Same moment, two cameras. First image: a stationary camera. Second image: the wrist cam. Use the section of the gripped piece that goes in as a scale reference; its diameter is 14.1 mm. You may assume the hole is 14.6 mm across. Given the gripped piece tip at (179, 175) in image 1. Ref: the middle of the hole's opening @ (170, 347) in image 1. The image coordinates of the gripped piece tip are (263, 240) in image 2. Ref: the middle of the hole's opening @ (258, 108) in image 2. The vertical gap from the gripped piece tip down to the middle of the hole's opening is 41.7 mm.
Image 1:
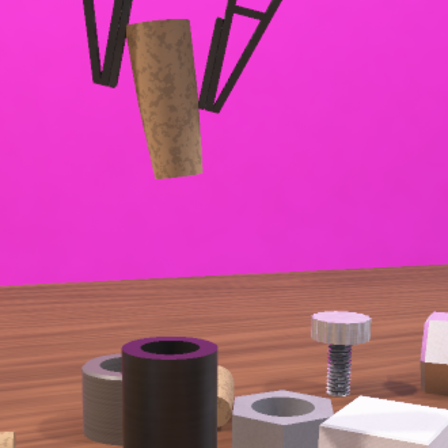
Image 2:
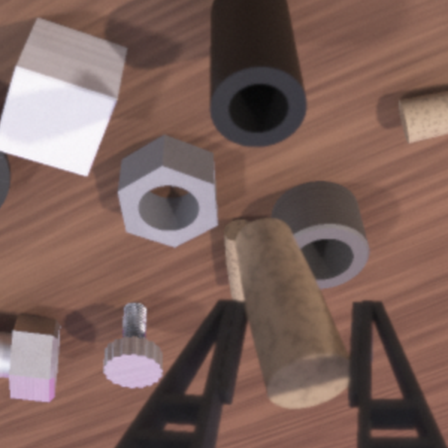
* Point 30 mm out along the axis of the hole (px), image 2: (267, 191)
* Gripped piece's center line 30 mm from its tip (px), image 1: (160, 45)
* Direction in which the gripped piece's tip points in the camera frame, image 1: [0.11, 0.97, 0.23]
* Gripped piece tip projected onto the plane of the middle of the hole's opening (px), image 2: (251, 117)
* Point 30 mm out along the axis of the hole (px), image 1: (170, 225)

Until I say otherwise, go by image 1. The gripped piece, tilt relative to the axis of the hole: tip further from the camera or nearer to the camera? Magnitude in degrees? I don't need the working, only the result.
Further, 1 degree
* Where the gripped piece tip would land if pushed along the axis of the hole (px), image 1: (178, 345)

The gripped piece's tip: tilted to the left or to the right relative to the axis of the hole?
Right

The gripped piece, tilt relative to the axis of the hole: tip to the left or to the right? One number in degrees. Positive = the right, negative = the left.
8

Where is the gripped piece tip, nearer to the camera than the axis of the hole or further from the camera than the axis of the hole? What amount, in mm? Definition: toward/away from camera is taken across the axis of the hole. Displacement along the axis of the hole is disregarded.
Further, 2.2 mm

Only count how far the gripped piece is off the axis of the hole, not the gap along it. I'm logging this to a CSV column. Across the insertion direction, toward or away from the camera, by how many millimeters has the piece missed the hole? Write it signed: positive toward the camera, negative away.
-2.2
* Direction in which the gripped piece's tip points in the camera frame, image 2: [-0.34, -0.67, 0.66]
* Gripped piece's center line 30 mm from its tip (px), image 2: (303, 359)

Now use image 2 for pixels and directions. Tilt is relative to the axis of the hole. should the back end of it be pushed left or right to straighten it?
left

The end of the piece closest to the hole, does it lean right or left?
It leans left.
